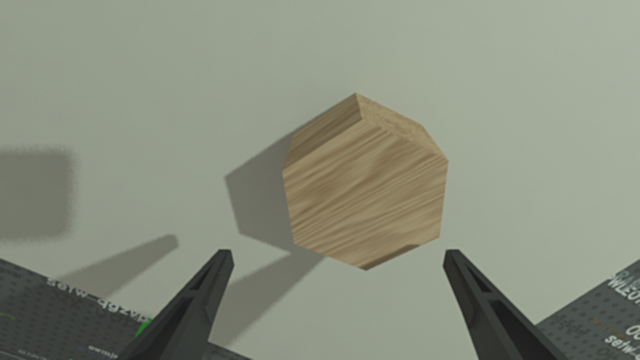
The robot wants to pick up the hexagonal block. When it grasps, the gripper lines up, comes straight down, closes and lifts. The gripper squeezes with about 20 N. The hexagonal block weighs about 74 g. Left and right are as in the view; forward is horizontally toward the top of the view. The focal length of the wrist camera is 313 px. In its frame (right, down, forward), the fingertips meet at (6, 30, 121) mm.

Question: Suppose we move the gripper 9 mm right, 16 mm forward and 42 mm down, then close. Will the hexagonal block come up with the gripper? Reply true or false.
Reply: true
